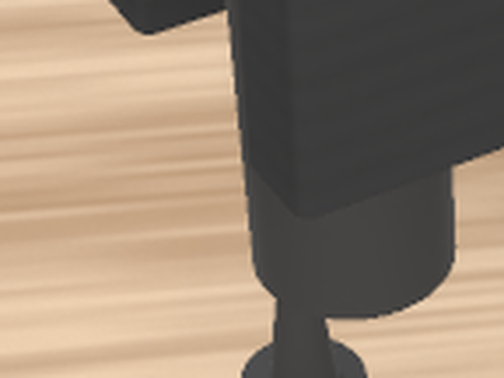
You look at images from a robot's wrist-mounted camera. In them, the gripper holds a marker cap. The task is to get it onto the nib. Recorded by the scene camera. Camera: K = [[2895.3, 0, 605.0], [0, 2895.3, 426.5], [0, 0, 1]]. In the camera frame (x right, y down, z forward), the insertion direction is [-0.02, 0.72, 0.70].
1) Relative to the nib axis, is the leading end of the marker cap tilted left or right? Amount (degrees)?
1 degree right

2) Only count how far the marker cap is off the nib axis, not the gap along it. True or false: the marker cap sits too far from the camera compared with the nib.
True

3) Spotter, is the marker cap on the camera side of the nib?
No

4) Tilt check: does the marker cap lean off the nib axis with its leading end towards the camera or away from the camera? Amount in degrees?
0 degrees
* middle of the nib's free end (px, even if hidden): [298, 293]
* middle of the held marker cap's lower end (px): [354, 255]
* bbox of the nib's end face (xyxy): [276, 279, 319, 307]
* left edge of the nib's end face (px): [276, 294]
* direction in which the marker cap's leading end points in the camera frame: [-0.01, 0.71, 0.70]
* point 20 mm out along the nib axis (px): [283, 75]
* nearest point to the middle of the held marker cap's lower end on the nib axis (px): [296, 274]
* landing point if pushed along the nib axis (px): [355, 273]
